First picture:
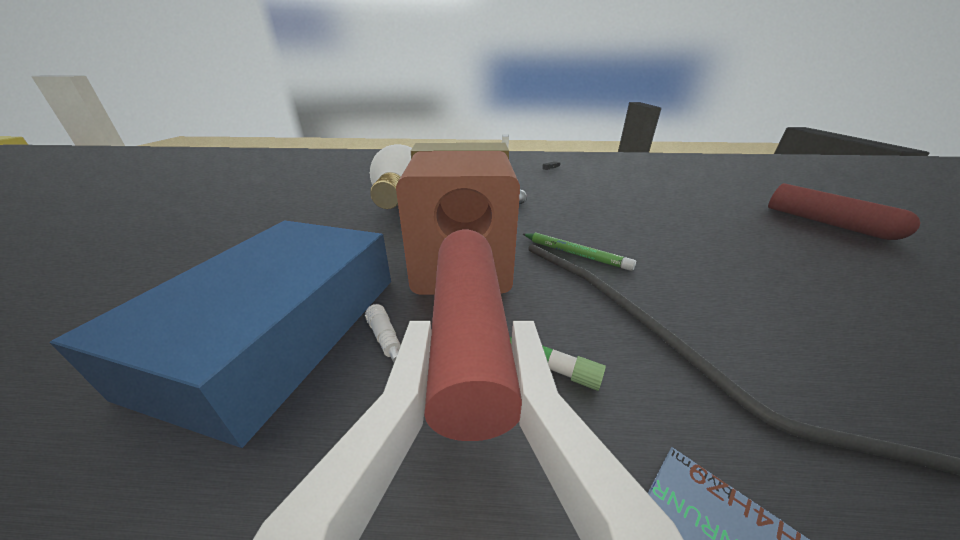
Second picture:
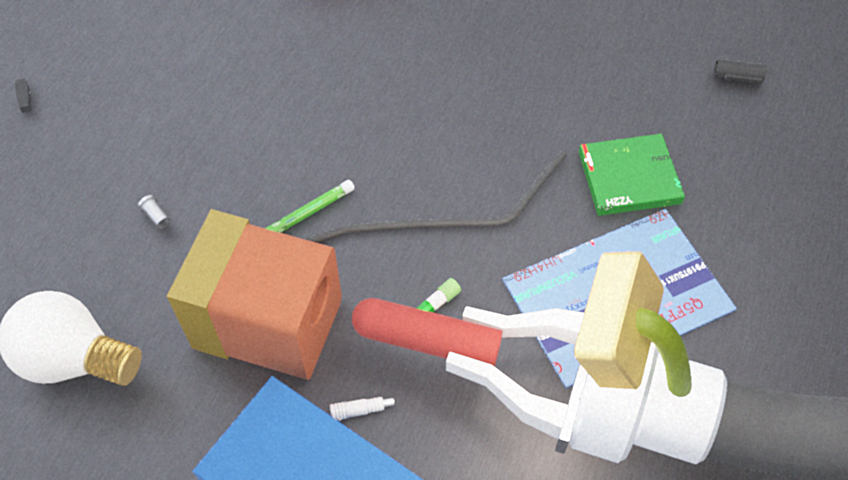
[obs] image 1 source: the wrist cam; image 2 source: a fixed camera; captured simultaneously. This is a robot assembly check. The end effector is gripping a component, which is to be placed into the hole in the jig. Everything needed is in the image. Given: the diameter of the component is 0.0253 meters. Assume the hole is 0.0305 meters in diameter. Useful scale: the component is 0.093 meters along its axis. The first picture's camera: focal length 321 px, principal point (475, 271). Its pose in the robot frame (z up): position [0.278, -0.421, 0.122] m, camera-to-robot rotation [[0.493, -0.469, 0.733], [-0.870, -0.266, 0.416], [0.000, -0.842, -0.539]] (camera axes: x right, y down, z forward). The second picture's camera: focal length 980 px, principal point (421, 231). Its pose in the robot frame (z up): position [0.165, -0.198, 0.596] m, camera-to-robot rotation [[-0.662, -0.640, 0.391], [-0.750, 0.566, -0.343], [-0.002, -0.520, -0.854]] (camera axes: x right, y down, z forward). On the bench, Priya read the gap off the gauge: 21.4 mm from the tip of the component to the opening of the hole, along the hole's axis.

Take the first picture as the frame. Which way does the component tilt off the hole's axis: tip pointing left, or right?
left

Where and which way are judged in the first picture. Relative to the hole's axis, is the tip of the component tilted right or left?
left

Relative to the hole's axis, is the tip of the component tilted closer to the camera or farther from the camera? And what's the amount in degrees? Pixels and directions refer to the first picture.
0 degrees

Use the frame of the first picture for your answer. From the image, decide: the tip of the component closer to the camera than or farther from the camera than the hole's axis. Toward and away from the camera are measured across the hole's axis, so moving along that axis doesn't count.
farther
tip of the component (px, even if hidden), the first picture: (464, 244)
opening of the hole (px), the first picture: (464, 217)
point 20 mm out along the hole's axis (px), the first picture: (464, 234)
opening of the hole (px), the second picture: (320, 301)
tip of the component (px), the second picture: (353, 313)
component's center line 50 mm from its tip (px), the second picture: (430, 333)
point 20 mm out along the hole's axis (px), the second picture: (350, 309)
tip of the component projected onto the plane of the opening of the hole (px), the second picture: (321, 304)
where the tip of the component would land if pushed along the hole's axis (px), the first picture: (464, 226)
